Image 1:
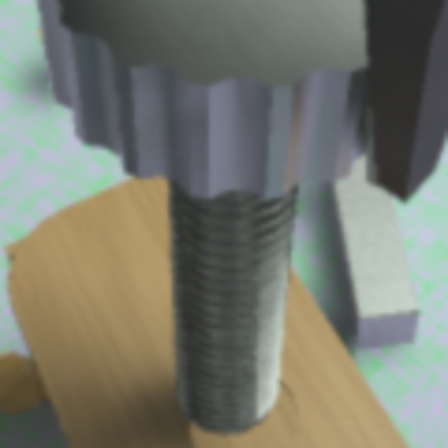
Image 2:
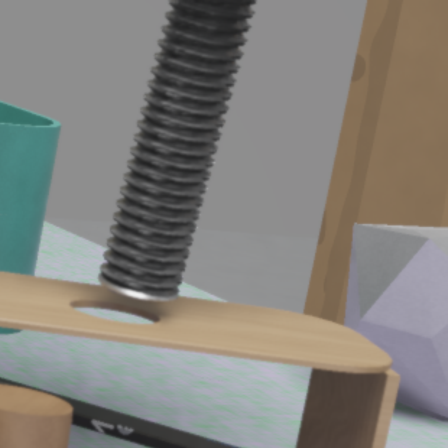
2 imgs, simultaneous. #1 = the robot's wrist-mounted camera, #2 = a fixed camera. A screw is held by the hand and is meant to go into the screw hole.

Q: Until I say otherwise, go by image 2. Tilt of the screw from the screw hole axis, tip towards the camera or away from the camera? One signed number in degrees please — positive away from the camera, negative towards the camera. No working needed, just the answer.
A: 6

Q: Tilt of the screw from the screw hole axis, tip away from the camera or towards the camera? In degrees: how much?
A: Away, 6°

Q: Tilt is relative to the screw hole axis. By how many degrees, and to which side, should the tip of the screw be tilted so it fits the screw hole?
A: 4° to the right

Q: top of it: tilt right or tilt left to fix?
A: left

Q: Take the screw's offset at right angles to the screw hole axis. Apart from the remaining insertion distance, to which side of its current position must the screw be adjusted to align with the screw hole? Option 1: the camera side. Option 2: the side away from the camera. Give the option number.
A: 1
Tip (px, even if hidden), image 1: (226, 390)
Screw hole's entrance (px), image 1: (244, 419)
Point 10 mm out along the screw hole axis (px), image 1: (241, 399)
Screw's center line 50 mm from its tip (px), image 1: (231, 234)
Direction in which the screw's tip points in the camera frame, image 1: [-0.04, 0.69, 0.72]
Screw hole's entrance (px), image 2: (114, 311)
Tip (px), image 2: (137, 289)
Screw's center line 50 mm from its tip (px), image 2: (191, 83)
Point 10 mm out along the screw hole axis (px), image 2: (122, 270)
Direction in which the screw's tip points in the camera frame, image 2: [-0.20, 0.92, 0.32]
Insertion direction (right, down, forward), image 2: [-0.16, 0.96, 0.22]
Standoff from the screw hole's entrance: 6 mm
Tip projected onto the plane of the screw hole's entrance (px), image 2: (132, 313)
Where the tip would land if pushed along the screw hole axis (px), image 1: (228, 402)
